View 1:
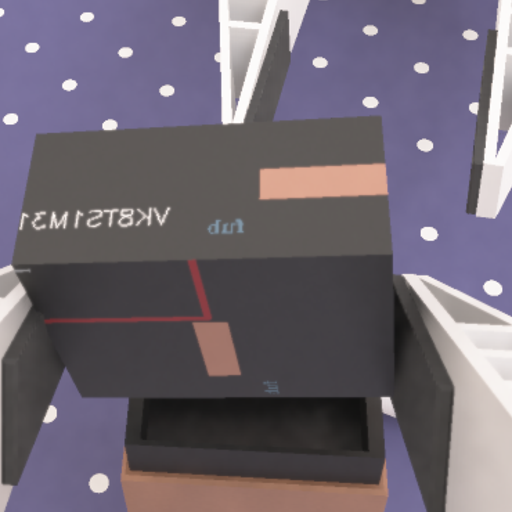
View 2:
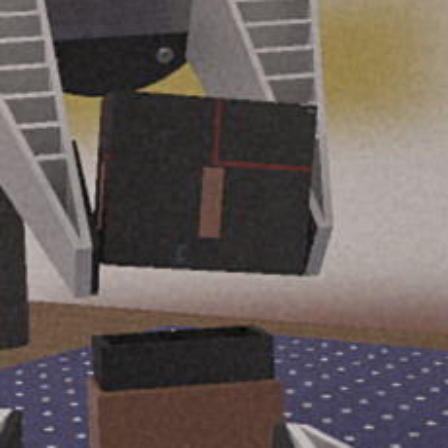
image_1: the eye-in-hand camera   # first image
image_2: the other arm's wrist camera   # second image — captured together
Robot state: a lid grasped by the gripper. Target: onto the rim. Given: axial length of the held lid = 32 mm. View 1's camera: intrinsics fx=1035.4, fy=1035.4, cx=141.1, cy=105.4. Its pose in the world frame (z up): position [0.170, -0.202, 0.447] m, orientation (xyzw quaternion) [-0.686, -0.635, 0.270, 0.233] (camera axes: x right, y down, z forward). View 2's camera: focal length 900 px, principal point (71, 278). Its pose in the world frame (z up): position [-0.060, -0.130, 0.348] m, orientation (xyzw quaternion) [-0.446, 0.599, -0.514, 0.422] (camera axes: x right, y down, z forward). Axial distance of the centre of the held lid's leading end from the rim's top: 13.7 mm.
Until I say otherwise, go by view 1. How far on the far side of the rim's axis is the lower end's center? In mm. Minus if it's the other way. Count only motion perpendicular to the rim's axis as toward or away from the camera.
2.9

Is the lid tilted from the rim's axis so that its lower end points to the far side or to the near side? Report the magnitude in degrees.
Far side, 1°

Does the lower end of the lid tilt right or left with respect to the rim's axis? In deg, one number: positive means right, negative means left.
6

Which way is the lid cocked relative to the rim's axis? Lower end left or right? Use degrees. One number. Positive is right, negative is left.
6

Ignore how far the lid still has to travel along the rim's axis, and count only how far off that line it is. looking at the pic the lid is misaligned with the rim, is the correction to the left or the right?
to the right

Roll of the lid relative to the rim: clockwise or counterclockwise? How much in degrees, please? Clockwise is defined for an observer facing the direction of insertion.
0°
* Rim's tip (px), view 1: (253, 404)
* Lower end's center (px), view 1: (235, 334)
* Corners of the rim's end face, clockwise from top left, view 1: (133, 355), (379, 366), (385, 458), (124, 444)
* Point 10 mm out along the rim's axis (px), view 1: (254, 369)
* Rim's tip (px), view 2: (180, 335)
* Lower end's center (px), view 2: (193, 267)
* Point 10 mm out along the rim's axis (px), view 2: (178, 285)
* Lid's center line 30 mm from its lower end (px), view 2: (204, 112)
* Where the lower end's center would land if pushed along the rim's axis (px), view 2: (195, 336)
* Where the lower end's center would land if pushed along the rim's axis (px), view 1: (236, 384)
